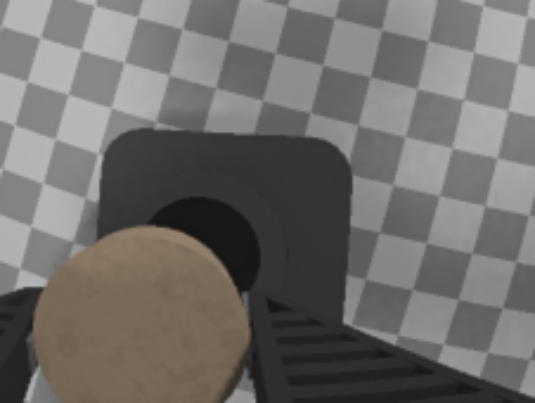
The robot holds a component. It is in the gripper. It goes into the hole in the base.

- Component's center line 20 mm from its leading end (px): x=147, y=314
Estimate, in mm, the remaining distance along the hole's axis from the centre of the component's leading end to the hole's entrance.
Unclear from nearly end-on: about 33 to 50 mm. A look from the side would settle it.
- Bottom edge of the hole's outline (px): x=198, y=315
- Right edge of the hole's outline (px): x=260, y=257
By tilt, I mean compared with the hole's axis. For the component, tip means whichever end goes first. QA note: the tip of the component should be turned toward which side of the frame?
Right
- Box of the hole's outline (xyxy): [138, 196, 260, 315]
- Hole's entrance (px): x=198, y=257
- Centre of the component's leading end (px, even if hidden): x=156, y=288
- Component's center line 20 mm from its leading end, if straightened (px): x=129, y=314
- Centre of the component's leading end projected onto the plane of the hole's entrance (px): x=187, y=257
